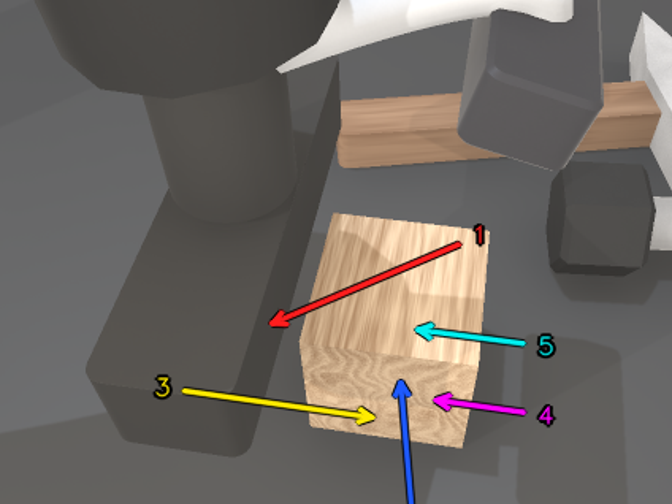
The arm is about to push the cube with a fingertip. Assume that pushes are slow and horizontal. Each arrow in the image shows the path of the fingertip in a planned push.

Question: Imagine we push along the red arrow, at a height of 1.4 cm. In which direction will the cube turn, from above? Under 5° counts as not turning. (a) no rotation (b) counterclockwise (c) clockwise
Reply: b
